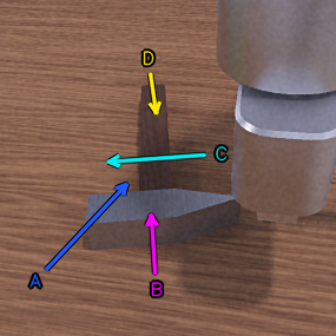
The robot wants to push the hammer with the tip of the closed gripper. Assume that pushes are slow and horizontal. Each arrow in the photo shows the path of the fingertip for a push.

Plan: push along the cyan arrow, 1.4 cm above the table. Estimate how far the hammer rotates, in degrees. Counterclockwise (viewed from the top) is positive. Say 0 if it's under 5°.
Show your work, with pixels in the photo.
The push goes from [204, 154] to [108, 161].
In the photo, it goes mostly left.
The center of mass is at [151, 208].
The push's line passes above the center of mass.
Pushing left, above the center of mass, turns it counterclockwise.
Answer: 44
